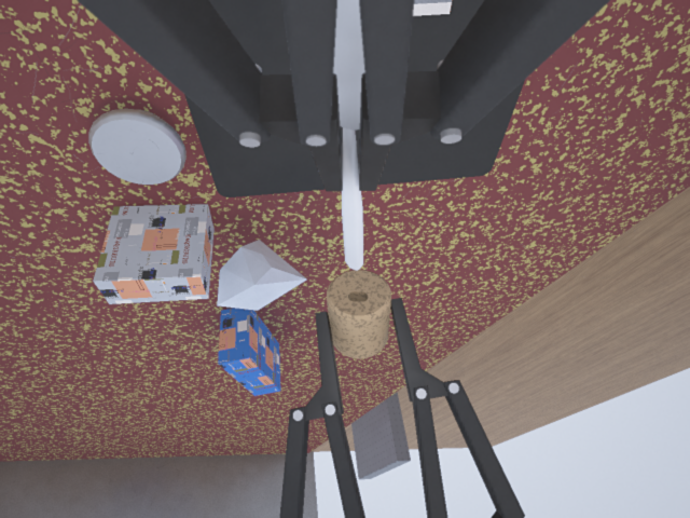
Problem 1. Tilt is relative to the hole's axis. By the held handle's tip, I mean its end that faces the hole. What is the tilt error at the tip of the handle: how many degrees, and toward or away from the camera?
5° away from the camera

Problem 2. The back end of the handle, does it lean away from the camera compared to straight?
No

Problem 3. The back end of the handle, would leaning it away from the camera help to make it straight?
Yes

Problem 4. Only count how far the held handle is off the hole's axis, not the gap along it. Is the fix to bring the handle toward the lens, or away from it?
Away from the lens, 3 mm.

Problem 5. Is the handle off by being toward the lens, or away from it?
Toward the lens, 3 mm.

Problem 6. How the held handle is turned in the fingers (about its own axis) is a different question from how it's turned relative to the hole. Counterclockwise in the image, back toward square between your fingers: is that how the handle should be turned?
Yes

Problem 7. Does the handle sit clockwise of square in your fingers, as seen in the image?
Yes

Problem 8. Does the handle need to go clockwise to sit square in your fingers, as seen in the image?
No

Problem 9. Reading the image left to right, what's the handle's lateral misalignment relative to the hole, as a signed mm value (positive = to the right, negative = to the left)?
-1 mm

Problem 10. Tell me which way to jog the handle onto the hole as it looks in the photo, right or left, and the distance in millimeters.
Right, 1 millimeter

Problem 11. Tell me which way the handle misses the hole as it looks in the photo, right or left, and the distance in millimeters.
Left, 1 millimeter

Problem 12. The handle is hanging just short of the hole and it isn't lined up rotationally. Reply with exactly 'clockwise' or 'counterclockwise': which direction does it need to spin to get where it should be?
counterclockwise

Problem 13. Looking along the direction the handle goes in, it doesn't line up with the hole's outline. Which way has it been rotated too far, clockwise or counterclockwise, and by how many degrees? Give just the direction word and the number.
clockwise 22

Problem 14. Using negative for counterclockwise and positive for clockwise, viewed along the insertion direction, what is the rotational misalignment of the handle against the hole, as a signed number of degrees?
+22°
